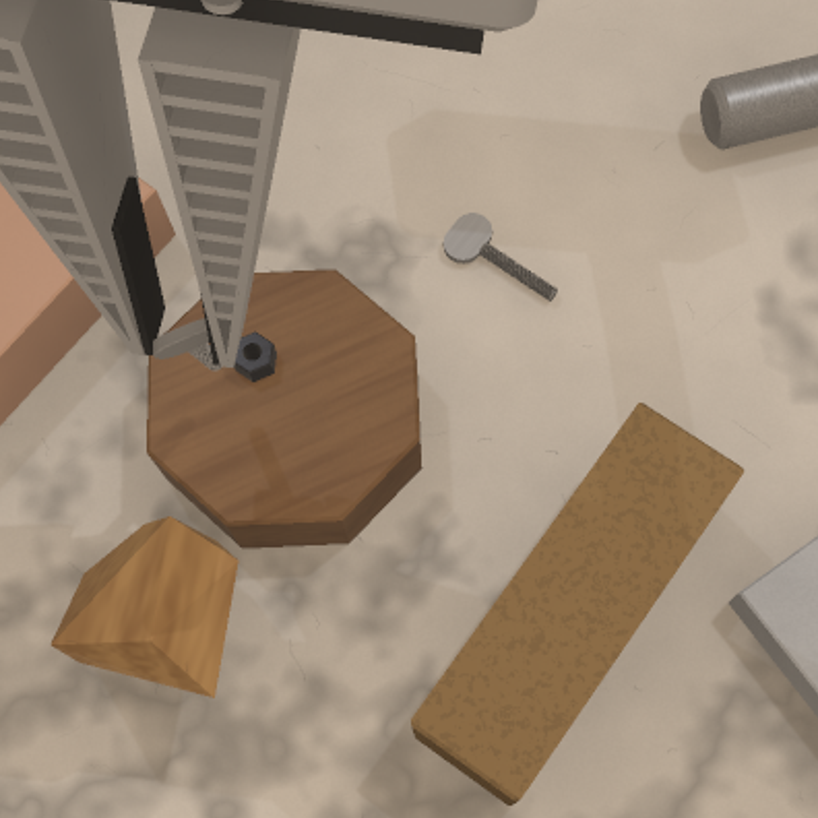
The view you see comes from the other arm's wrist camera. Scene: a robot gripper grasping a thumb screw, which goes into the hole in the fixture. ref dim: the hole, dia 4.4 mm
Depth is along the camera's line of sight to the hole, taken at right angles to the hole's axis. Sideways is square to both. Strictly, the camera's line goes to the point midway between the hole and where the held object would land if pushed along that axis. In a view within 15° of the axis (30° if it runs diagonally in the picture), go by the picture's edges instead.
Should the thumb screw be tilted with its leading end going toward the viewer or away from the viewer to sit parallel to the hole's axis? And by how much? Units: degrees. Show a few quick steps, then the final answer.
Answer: Leading end at (215, 362)
30 mm back along its center line: (183, 336)
If it were straight, that would be at (185, 298)
The difference has a component of 32.0 px toward the viewer
At about 4.71 px/mm, that's 32.0 / 4.71 = 6.8 mm
Its tail end leans asin(6.8 / 30) = 13° that way, so its leading end points away from the viewer
Answer: toward, 13°

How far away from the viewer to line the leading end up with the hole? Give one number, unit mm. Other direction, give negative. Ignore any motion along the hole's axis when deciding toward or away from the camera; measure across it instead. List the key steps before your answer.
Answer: Leading end at (215, 362), hole at (252, 351)
Gap along the axis ≈ 13.3 mm
Pushed straight in, it lands at (226, 385)
Its miss has a component of 21.7 px toward the viewer
Scale that way ≈ 4.0 px/mm
Offset = 21.7 / 4.0 = 5.4 mm
Answer: 5.4

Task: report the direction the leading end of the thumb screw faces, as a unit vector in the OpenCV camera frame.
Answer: [0.00, 0.01, 1.00]
